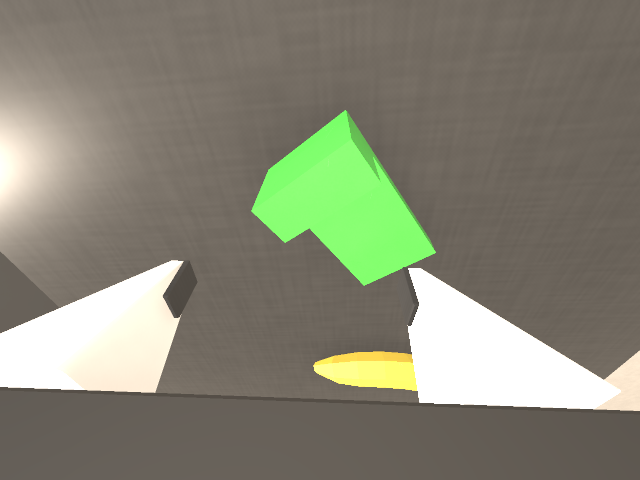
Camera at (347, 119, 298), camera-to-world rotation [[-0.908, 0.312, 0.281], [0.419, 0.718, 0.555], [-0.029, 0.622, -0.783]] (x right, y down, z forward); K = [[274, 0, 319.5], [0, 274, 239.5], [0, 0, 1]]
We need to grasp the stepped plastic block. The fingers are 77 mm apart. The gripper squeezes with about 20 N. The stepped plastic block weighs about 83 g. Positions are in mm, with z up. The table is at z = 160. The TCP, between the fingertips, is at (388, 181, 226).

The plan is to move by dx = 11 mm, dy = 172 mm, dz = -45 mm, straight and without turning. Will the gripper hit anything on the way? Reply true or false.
false
